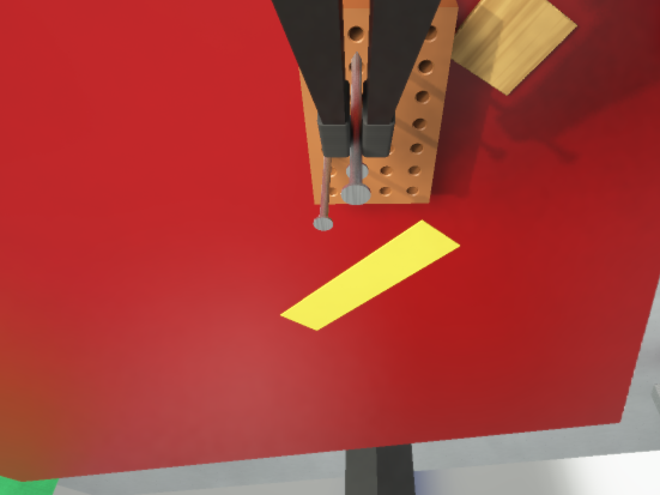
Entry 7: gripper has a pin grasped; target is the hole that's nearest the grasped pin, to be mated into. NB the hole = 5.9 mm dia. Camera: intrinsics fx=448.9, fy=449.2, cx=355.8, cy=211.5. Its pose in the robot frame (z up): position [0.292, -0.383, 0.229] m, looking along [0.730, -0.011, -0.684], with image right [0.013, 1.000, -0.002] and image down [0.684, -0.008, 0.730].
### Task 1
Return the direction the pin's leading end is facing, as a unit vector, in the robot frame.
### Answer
[-0.05, 0.00, -1.00]
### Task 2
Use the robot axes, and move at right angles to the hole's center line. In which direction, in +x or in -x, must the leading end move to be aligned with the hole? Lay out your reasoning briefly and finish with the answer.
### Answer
Move right ≈ -0.1 mm, along [0.01, 1.00, 0.00]
Move away from the camera ≈ -1.9 mm, along [1.00, -0.01, 0.00]
x: -0.1 × 0.01 + -1.9 × 1.0 = -1.9 mm
Answer: -x
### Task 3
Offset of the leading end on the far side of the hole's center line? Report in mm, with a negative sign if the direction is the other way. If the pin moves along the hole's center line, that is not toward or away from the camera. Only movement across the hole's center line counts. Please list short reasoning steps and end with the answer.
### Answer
Leading end at x=356, y=52, hole at x=356, y=34
Gap along the axis ≈ 10.5 mm
Pushed straight in, it lands at x=356, y=39
Its miss has a component of 4.5 px away from the camera
Scale that way ≈ 2.42 px/mm
Offset = 4.5 / 2.42 = 1.9 mm
Answer: +1.9
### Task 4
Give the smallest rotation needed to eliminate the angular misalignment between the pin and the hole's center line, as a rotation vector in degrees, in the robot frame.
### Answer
[0, -3, 0]
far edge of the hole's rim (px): x=356, y=41
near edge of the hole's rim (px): x=356, y=27
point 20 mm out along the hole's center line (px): x=356, y=59
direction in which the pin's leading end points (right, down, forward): [0.00, -0.76, 0.65]
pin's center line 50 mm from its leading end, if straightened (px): x=356, y=130
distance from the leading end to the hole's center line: 1.9 mm
